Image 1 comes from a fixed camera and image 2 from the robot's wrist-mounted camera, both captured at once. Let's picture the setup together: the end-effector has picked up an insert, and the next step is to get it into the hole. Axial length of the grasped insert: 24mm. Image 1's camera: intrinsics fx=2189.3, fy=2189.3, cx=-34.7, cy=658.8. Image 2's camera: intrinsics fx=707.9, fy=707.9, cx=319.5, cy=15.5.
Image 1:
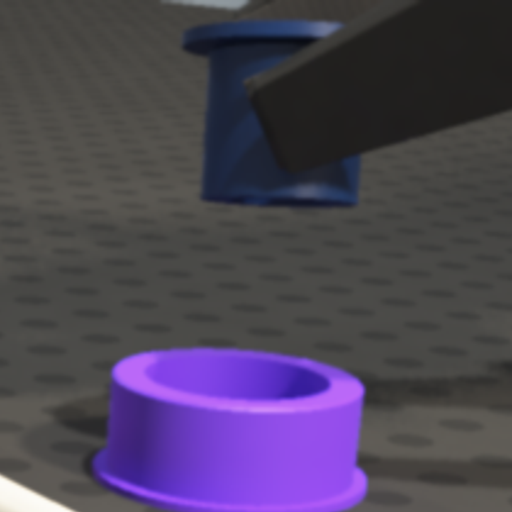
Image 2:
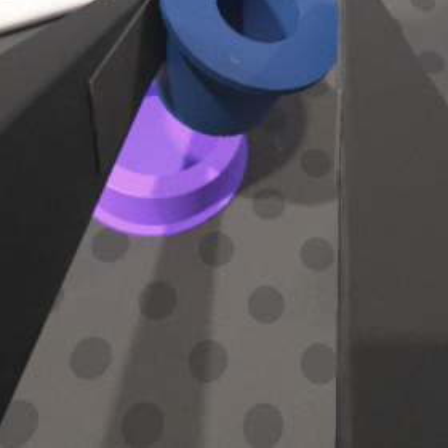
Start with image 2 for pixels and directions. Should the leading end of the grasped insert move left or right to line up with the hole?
Left
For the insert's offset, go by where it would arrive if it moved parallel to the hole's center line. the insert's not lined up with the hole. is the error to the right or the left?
to the right
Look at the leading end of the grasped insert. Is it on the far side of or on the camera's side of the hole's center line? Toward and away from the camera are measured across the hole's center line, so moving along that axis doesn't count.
Camera's side
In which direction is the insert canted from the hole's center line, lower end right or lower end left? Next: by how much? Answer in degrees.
13° left
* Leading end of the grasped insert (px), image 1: (278, 202)
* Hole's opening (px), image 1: (237, 377)
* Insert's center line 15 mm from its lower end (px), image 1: (285, 101)
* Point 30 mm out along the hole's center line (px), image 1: (255, 177)
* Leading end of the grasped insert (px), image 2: (215, 81)
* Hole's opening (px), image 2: (159, 117)
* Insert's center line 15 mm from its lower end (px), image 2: (240, 37)
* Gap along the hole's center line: 24.9 mm
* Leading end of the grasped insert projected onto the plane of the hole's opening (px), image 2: (207, 143)
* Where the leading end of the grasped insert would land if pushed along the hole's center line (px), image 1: (263, 361)
